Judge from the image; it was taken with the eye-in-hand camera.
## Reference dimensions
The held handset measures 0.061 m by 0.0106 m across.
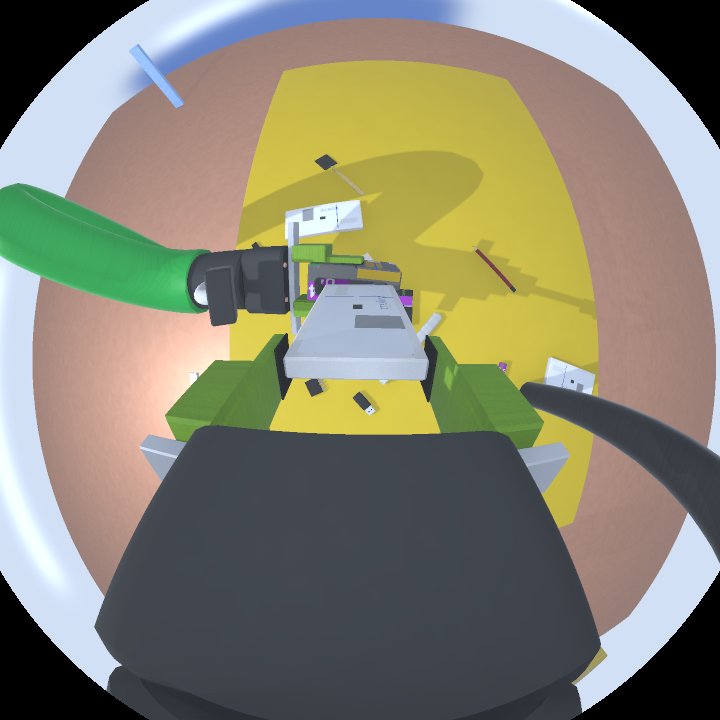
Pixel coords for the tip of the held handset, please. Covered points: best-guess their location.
(359, 289)
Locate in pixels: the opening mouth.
(351, 289)
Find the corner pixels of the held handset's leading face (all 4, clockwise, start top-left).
(326, 285), (392, 286), (391, 295), (326, 294)
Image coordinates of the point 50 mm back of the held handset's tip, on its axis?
(358, 306)
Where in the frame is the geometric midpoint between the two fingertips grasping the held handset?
(356, 357)
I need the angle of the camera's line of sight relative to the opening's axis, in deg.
14 degrees
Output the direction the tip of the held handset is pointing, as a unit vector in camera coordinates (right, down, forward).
[0.01, -0.49, 0.87]
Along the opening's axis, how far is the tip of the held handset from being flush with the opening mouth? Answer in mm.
Hard to tell when looking along the axis: probably 0 to 19 mm. A look from the side would settle it.
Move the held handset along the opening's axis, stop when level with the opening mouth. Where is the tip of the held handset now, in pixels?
(359, 289)
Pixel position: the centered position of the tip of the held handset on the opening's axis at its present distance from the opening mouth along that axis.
(351, 289)
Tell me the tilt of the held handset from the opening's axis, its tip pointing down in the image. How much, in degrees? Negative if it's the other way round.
0
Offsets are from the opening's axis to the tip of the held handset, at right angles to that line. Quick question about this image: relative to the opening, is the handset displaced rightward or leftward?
It's displaced rightward.
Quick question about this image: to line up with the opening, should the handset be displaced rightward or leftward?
It should be displaced leftward.
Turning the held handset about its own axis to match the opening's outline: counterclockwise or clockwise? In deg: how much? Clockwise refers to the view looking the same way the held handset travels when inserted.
clockwise, 4 degrees
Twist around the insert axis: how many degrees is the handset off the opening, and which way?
4°, counterclockwise
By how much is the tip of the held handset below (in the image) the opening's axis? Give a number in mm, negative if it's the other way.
1
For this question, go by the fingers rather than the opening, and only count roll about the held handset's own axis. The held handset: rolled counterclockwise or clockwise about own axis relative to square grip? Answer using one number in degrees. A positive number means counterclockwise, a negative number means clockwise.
0
